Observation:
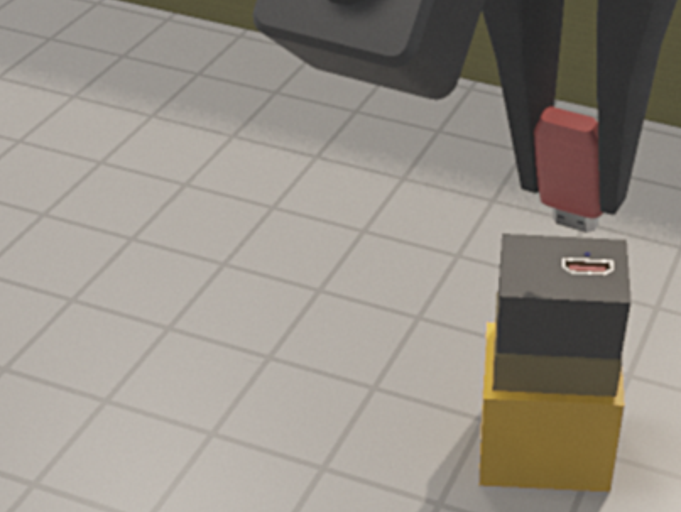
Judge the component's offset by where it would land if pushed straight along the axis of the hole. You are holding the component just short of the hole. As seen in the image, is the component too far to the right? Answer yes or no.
No

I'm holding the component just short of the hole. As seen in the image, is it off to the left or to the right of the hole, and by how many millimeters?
To the left, 6 mm

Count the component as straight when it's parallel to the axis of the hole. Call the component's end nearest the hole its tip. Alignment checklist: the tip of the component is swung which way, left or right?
right

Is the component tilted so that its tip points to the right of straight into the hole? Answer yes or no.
yes

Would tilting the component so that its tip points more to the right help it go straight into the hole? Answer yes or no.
no

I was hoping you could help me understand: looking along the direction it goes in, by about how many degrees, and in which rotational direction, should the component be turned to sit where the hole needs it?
24° counterclockwise

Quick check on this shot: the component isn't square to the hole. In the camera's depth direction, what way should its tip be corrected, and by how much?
Toward the camera, 7°

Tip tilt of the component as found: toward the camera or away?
As found, the tip is tilted 7° away from the camera.

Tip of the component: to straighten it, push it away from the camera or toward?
Toward
